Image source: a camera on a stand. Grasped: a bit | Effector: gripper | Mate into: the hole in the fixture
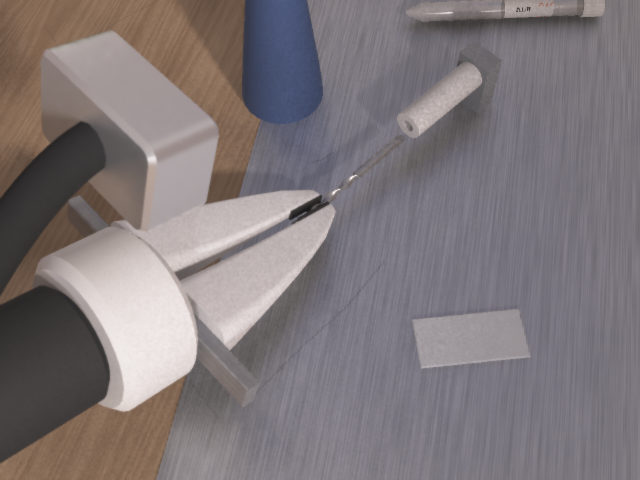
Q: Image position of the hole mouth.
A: (407, 125)
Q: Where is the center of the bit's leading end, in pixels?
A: (402, 137)
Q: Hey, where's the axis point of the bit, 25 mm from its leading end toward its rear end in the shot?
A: (363, 169)
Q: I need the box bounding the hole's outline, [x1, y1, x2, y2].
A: [403, 120, 412, 131]
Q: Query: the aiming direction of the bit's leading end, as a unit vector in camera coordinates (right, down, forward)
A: [0.72, -0.61, 0.34]
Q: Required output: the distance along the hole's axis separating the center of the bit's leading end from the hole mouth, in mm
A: 2.6 mm
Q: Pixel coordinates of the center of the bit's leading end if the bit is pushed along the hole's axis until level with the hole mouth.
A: (406, 134)
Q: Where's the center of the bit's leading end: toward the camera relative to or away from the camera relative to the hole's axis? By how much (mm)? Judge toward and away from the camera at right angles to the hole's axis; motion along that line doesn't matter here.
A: away, 6.3 mm
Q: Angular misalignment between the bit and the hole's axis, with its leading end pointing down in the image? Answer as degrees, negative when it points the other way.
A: -0.3
